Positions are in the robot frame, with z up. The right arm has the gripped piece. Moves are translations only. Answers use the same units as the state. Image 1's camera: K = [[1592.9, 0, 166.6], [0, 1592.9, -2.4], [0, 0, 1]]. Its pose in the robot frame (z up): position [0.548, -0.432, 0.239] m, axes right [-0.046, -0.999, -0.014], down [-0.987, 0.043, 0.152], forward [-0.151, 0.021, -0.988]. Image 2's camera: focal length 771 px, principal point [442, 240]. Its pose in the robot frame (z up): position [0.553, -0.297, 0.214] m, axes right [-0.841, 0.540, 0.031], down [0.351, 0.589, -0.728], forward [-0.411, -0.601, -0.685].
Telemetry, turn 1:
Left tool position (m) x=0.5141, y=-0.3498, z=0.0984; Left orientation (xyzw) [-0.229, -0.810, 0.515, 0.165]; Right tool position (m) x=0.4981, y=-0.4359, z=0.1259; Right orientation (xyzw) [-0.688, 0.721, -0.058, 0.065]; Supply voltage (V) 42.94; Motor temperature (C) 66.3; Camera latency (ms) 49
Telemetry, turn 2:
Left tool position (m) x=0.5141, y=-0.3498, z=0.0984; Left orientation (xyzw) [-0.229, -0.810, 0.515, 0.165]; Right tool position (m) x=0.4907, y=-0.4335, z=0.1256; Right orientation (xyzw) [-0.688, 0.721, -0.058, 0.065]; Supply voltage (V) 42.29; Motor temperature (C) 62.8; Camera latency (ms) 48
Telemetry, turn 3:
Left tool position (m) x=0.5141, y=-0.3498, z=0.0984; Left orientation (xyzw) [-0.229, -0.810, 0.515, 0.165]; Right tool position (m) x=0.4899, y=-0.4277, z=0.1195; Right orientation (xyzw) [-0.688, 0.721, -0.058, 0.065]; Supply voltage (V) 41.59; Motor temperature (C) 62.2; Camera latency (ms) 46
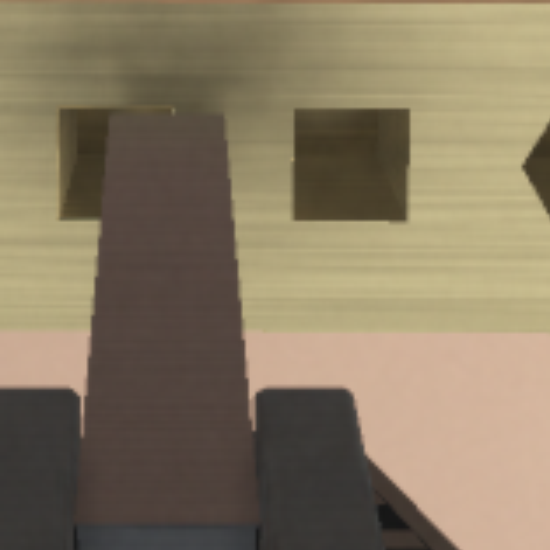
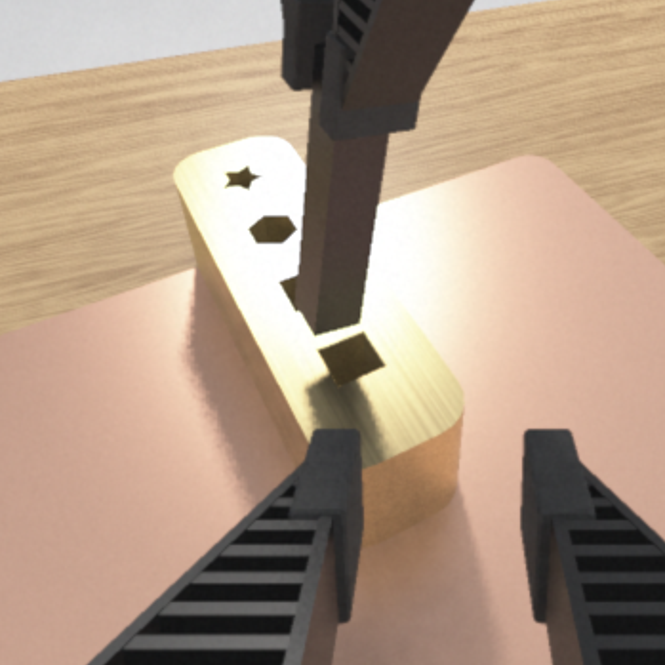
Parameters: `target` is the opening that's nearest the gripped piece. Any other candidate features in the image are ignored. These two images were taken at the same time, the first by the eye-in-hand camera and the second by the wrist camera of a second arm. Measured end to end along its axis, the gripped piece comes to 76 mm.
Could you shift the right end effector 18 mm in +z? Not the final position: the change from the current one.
x=0.0000, y=0.0000, z=0.0180

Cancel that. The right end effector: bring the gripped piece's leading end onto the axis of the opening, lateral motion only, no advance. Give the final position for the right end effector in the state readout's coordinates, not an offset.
x=0.4870, y=-0.4207, z=0.1195
